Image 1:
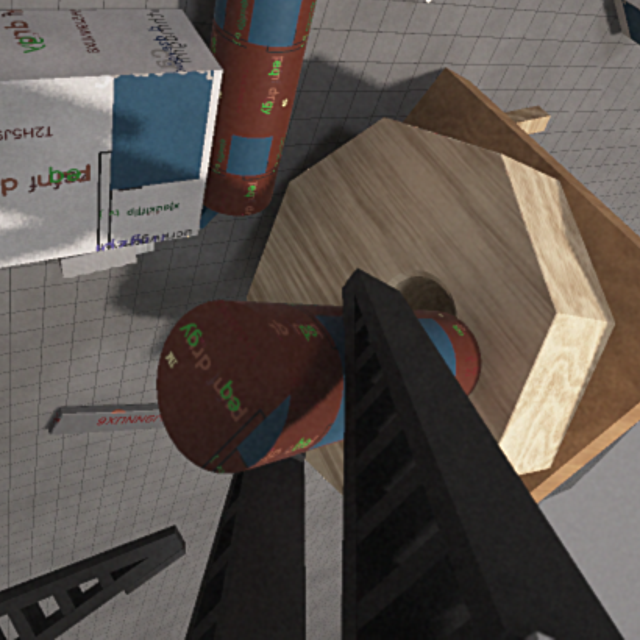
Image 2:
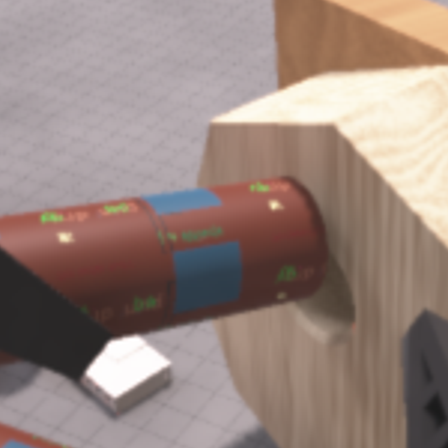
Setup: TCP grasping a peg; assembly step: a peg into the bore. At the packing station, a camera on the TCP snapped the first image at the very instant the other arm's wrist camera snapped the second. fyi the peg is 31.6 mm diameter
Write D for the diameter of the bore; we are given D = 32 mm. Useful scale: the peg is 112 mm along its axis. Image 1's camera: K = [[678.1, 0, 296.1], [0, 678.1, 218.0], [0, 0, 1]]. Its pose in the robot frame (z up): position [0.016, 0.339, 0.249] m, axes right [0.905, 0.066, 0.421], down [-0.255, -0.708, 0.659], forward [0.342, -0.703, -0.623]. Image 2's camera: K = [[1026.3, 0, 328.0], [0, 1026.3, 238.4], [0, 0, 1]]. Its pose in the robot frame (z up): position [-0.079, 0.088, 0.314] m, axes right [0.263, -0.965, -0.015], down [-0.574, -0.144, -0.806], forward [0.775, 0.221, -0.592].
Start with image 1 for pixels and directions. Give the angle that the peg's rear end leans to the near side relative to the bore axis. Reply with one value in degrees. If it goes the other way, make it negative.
15
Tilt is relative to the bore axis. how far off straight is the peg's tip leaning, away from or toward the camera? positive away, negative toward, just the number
+15°
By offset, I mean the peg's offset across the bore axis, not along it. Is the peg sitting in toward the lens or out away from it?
in
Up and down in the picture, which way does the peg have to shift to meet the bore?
Up
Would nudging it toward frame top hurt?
No
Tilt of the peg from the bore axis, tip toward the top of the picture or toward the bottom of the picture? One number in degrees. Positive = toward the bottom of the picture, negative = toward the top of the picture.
-3
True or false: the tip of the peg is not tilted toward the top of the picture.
False
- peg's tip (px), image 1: [433, 359]
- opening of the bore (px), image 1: [412, 321]
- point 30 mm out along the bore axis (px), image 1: [355, 314]
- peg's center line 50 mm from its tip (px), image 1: [365, 367]
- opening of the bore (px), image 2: [310, 285]
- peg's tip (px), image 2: [292, 238]
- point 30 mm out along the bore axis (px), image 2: [218, 335]
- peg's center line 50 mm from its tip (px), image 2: [107, 271]
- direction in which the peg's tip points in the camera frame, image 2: [0.82, -0.15, 0.55]
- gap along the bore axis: 4.6 mm
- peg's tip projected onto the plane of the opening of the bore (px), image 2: [306, 230]
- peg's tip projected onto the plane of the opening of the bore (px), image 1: [441, 359]
